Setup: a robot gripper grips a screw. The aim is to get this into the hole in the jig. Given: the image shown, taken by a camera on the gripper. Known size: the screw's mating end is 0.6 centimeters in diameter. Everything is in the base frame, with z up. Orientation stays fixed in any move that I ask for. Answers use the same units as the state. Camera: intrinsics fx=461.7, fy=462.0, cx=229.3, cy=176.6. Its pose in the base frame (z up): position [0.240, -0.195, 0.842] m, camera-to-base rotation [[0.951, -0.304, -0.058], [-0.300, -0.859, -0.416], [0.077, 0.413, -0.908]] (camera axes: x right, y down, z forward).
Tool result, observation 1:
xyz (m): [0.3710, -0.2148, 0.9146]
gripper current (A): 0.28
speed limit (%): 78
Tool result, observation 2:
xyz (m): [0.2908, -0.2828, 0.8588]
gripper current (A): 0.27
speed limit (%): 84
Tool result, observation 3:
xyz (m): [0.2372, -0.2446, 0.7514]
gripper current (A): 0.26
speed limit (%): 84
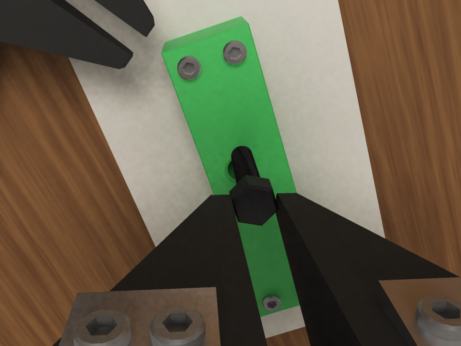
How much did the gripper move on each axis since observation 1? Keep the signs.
[-0.1338, -0.0298, -0.1632]

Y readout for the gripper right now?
-0.2446 m

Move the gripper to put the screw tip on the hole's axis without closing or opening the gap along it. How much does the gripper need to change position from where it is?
[-0.0016, -0.0052, 0.0000]
